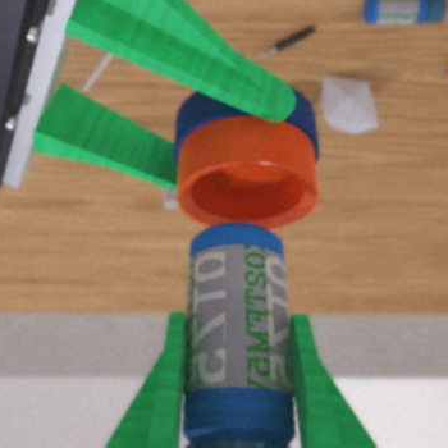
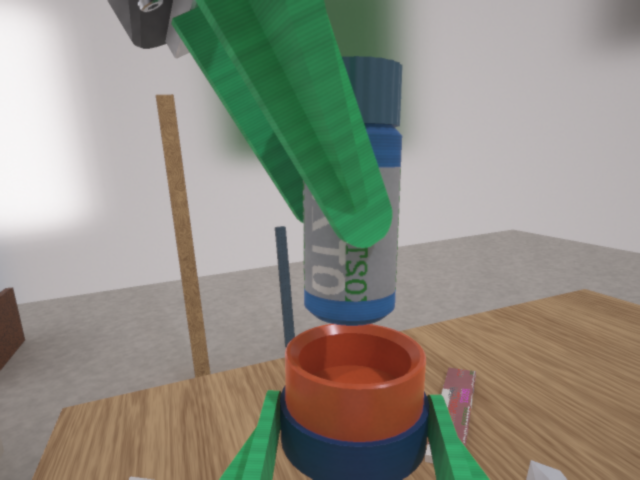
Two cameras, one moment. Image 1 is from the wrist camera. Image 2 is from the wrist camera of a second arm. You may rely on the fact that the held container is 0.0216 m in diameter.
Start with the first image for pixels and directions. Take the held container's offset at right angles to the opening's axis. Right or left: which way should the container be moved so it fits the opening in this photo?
right
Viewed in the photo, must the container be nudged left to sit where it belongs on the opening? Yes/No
No
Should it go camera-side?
No.
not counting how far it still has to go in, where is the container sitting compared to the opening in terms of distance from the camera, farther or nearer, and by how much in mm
nearer, 3 mm
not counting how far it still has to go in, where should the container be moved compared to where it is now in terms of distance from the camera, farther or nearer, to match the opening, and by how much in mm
farther, 3 mm
